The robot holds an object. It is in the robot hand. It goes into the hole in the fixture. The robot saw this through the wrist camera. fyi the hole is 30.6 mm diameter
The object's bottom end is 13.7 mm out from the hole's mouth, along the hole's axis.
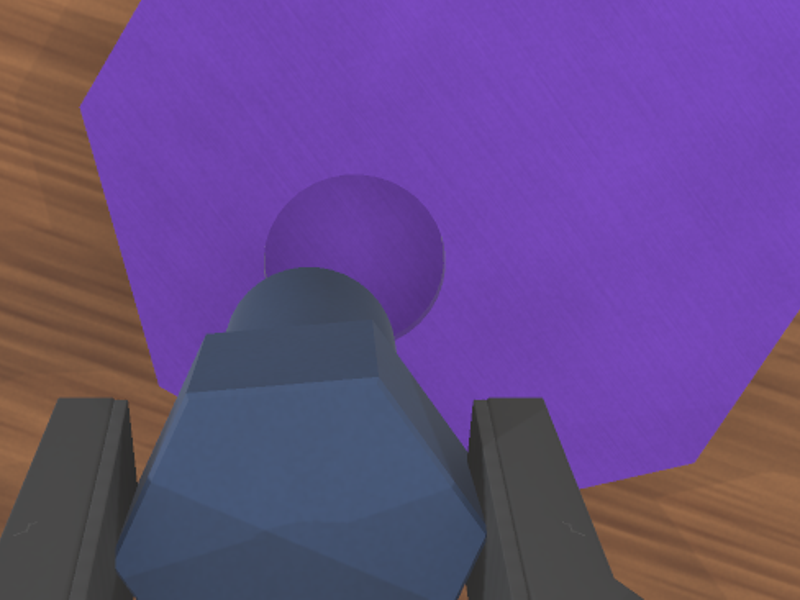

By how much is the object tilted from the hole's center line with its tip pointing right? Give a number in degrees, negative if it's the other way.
1
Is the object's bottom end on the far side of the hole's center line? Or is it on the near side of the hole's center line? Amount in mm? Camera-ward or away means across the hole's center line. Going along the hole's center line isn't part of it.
Far side, 9 mm
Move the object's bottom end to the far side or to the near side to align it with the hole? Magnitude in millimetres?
Near side, 9 mm
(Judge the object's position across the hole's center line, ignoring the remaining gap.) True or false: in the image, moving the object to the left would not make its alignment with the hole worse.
False
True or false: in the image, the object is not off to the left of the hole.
False
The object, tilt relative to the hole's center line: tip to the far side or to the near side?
Far side
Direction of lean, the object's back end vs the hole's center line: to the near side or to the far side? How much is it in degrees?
Near side, 3 degrees
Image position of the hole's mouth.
(354, 262)
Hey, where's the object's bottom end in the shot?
(309, 351)
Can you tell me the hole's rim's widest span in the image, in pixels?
182 px
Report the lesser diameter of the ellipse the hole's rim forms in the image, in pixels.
174 px
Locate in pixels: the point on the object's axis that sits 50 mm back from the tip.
(298, 546)
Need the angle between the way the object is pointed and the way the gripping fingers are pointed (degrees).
23 degrees
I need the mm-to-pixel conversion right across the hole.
6.0
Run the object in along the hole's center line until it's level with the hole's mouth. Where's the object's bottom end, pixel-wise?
(310, 313)
